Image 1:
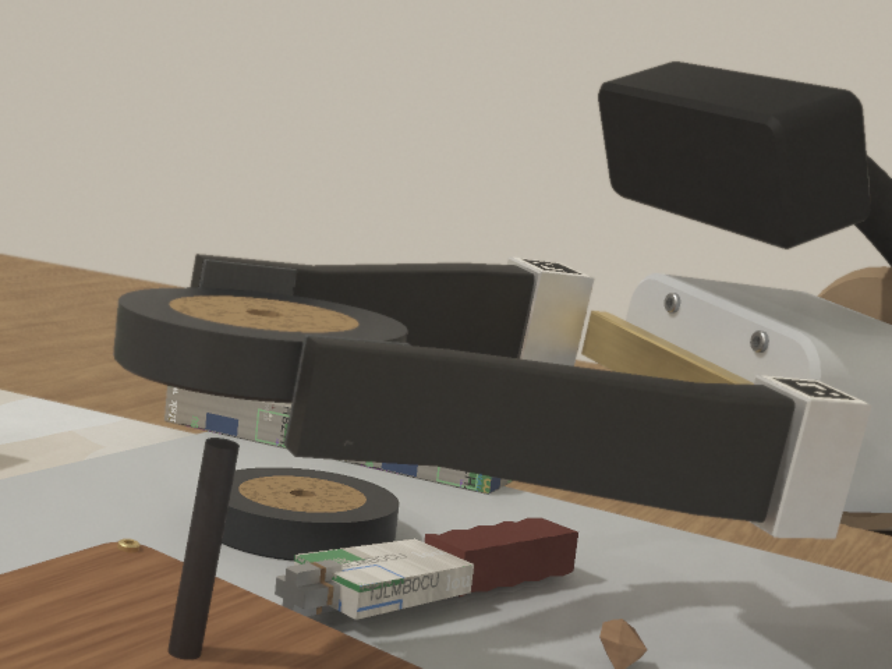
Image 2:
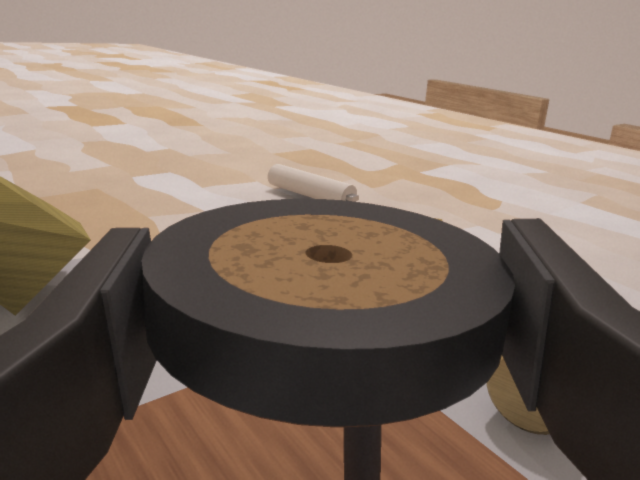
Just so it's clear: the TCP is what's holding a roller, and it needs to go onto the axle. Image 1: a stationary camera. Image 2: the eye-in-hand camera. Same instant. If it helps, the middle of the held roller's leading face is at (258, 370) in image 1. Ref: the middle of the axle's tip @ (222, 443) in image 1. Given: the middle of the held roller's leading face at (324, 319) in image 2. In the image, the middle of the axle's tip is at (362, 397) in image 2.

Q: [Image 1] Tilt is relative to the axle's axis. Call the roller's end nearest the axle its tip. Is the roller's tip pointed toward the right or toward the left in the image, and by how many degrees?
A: Toward the right, 4°
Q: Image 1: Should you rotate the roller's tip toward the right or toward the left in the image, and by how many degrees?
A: Toward the left, 4°
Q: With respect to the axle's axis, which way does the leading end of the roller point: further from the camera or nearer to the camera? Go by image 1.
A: nearer
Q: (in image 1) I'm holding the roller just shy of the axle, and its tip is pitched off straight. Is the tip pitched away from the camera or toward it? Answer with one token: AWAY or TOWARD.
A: TOWARD
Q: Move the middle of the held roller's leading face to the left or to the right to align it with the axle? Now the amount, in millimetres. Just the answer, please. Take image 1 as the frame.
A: 5 mm left
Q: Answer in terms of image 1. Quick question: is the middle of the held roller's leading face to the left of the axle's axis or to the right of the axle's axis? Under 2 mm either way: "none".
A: right
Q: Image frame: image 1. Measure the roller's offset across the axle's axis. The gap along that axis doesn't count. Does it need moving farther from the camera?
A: Yes.
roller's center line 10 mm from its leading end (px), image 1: (263, 322)
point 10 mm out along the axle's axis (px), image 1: (230, 397)
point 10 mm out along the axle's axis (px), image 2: (362, 350)
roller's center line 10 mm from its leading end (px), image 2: (328, 264)
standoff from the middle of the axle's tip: 18 mm
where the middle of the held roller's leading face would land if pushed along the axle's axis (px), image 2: (326, 405)
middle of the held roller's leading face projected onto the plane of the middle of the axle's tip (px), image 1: (243, 454)
